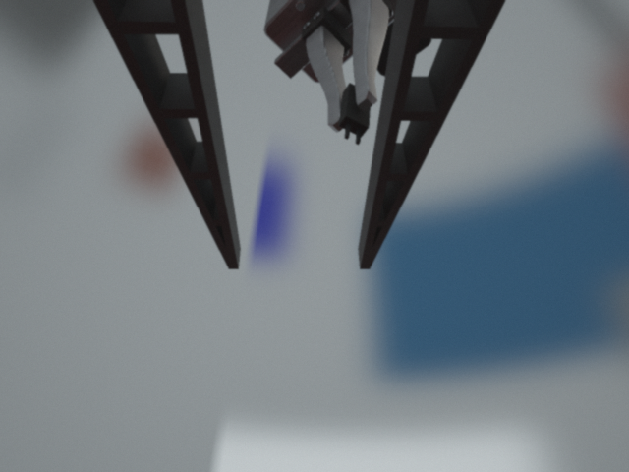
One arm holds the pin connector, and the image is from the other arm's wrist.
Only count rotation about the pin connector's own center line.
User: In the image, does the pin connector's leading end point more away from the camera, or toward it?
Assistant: Toward
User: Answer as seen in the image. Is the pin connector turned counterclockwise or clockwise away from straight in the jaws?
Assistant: Counterclockwise
